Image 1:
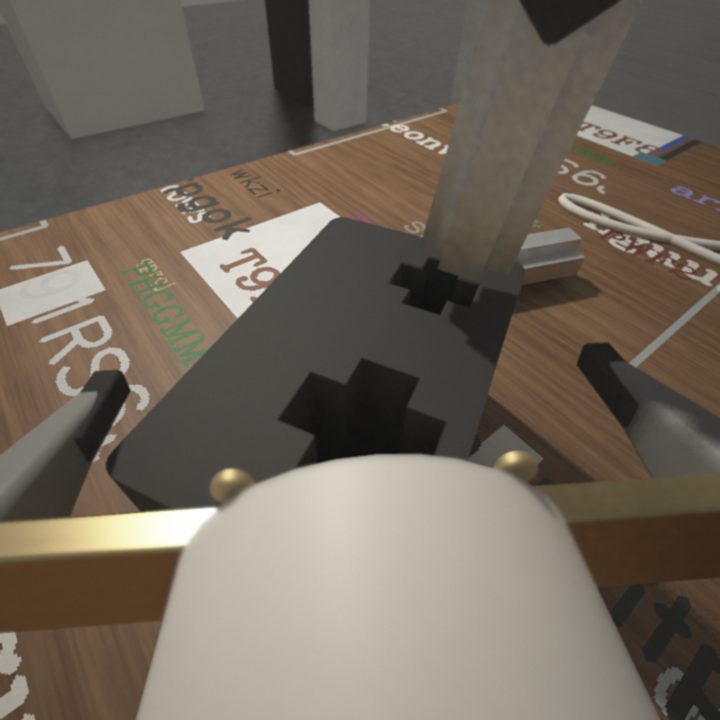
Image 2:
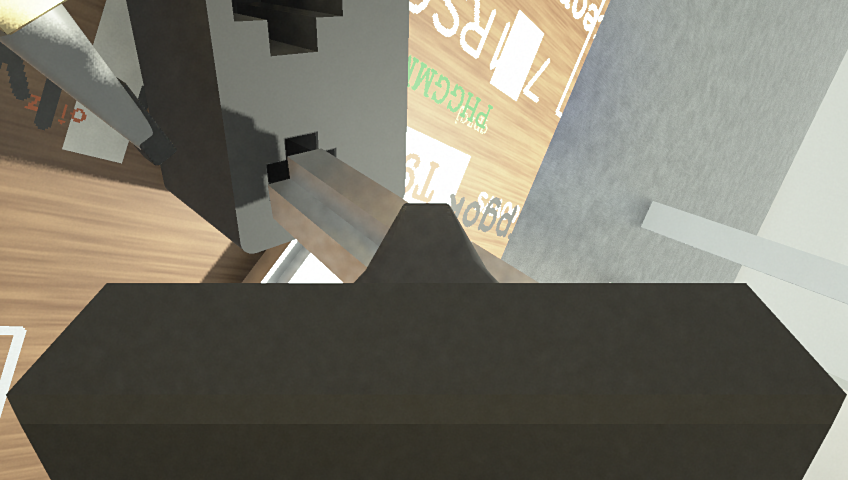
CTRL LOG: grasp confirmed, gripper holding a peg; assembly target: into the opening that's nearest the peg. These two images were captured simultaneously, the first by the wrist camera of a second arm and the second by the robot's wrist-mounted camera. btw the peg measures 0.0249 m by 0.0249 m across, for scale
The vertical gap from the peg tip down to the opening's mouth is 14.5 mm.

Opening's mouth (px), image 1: [434, 283]
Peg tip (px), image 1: [467, 250]
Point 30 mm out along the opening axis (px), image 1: [452, 191]
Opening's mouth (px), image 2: [303, 173]
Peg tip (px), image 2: [308, 190]
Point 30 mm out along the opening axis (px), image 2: [358, 202]
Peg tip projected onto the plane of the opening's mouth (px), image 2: [284, 176]
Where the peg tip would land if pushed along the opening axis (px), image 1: [457, 291]
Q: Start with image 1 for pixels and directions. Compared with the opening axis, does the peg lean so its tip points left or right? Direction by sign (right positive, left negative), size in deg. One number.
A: -6
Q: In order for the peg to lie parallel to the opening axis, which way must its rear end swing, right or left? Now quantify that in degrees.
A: Left, 6 deg
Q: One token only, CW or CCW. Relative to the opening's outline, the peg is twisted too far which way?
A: CCW
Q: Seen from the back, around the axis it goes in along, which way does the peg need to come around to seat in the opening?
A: Clockwise
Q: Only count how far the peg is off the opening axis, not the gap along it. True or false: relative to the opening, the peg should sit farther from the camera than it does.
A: True
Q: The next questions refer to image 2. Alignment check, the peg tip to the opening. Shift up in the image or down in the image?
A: Up
